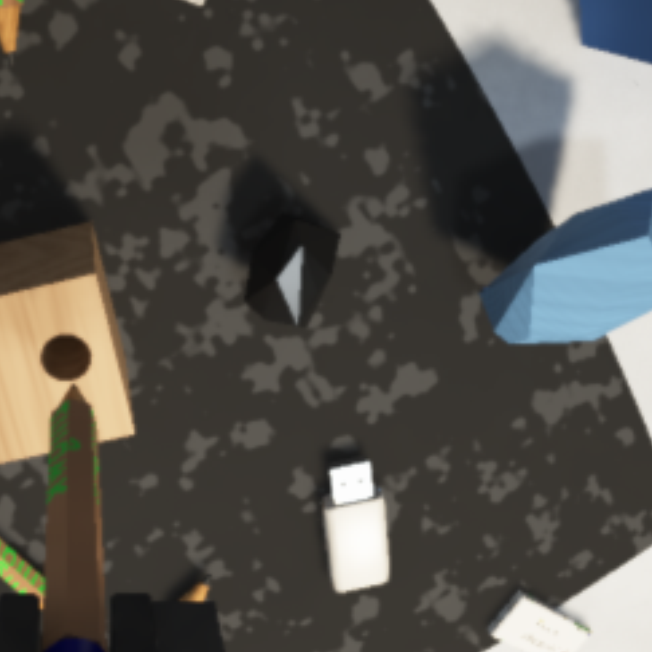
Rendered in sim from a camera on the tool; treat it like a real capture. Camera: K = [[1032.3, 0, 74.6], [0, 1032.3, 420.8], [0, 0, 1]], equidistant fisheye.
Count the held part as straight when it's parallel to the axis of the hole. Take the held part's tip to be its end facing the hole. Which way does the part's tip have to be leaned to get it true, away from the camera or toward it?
Away
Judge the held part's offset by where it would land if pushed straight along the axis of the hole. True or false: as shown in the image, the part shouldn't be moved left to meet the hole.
False
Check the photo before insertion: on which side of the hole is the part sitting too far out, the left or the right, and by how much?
The right, 1.7 mm
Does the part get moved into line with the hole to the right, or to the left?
left
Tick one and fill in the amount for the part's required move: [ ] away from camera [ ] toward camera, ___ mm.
Away from camera, 3.4 mm
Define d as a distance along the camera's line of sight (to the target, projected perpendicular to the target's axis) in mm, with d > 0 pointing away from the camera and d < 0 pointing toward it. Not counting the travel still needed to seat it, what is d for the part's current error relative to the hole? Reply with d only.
-3.4
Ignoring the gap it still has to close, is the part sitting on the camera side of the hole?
Yes
